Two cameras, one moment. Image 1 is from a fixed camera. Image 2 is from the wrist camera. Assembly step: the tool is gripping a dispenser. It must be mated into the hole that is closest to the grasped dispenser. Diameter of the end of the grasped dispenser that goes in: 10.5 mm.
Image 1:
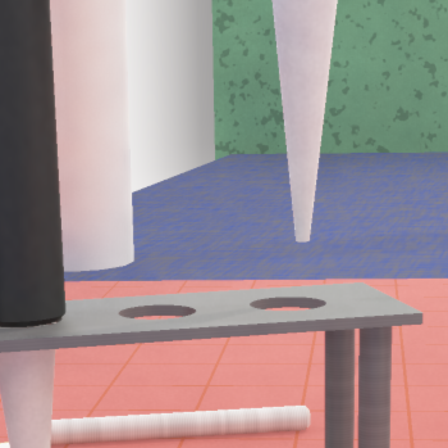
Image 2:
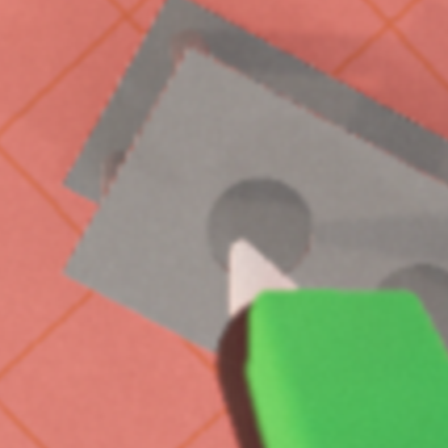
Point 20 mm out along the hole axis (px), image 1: x=287, y=171

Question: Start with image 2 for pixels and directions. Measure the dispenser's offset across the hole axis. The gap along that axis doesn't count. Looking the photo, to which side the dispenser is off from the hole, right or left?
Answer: Left

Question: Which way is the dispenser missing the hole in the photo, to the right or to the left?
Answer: It's missing it to the left.

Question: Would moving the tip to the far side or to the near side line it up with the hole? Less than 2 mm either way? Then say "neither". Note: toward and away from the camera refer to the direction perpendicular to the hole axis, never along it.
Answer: neither
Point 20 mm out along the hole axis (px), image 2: x=278, y=282
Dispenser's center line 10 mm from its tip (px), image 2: x=251, y=274
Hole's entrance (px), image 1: x=287, y=303

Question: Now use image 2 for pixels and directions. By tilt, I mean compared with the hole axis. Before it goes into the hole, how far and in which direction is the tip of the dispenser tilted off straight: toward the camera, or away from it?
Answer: 1.7° away from the camera
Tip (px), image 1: x=302, y=240
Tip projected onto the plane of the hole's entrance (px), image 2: x=234, y=227
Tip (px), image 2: x=241, y=250
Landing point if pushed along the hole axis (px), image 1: x=302, y=301
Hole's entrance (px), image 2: x=260, y=229

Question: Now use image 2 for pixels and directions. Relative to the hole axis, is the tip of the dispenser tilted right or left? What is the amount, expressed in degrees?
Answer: 1.9° left

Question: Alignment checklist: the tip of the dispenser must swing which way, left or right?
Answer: right
